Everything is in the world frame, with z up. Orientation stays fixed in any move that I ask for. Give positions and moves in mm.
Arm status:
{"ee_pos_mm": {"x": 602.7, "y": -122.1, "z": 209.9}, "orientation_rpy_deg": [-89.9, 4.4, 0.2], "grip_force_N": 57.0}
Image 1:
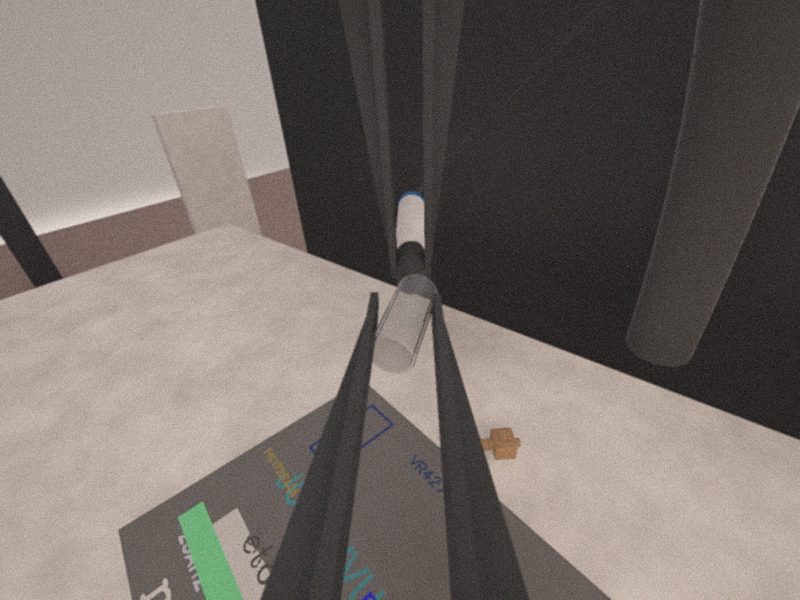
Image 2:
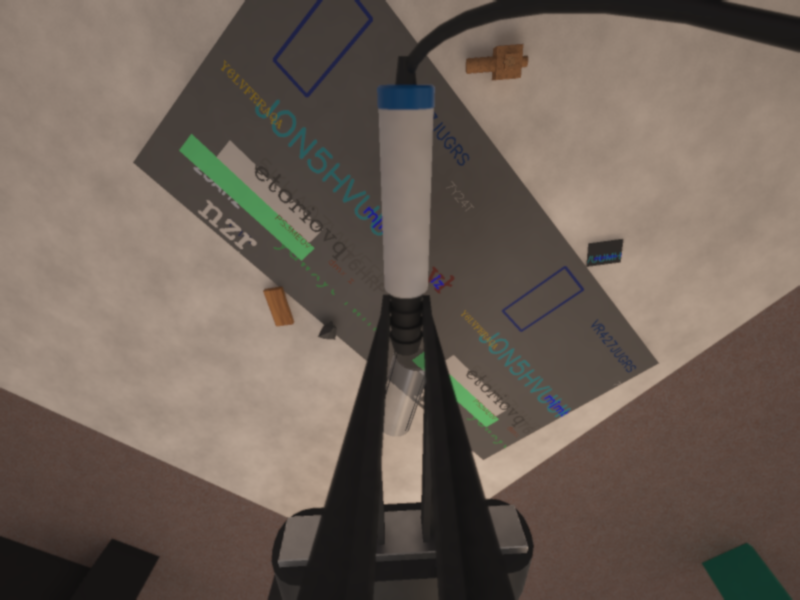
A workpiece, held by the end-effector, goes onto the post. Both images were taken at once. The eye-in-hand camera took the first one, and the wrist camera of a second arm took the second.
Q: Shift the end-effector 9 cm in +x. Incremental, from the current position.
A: {"x": 90.0, "y": 0.0, "z": 0.0}

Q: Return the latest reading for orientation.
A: [-89.9, 4.4, 0.2]
